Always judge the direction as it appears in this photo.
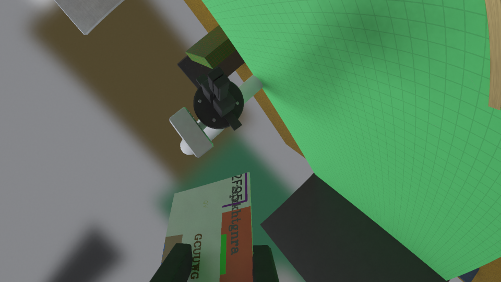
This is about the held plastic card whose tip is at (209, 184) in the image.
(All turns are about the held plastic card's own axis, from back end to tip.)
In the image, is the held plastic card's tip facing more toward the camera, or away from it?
away

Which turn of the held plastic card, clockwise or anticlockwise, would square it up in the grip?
clockwise

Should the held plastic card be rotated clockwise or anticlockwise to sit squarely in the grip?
clockwise
